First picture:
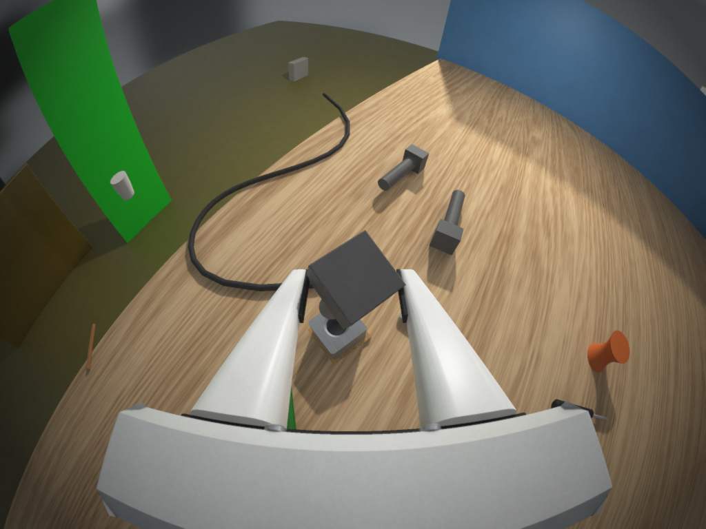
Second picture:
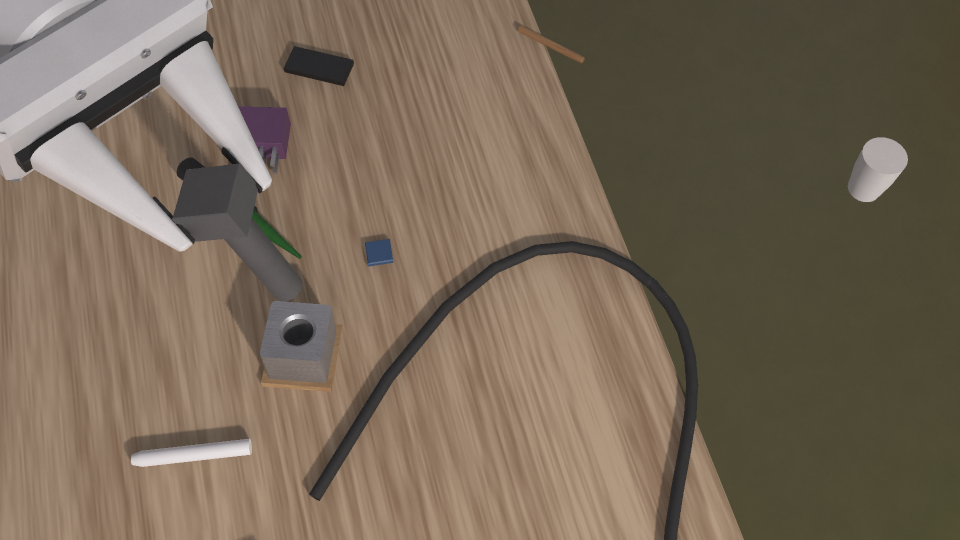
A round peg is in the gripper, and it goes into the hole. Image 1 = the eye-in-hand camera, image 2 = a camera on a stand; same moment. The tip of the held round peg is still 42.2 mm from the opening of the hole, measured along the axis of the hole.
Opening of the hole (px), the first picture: x=336, y=324
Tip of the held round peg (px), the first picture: x=331, y=307
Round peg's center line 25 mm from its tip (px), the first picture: x=336, y=300
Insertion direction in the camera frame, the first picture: [-0.01, 0.47, 0.88]
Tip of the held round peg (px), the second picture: x=287, y=287
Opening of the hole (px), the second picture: x=297, y=330
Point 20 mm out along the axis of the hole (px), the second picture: x=292, y=311
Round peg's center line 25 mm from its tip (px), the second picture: x=265, y=261
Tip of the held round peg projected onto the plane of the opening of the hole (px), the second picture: x=298, y=328
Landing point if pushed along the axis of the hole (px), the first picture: x=335, y=324
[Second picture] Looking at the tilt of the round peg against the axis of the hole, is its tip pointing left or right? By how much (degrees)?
16 deg right
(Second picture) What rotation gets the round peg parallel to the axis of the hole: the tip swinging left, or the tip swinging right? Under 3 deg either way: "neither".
Left
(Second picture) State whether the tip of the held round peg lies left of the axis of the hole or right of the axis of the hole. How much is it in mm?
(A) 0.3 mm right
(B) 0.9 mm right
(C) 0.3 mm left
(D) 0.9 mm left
B
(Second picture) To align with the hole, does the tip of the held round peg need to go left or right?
Left
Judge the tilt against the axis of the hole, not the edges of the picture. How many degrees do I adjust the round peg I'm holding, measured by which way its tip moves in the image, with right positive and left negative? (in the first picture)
9°
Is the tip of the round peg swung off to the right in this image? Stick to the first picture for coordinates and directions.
No.
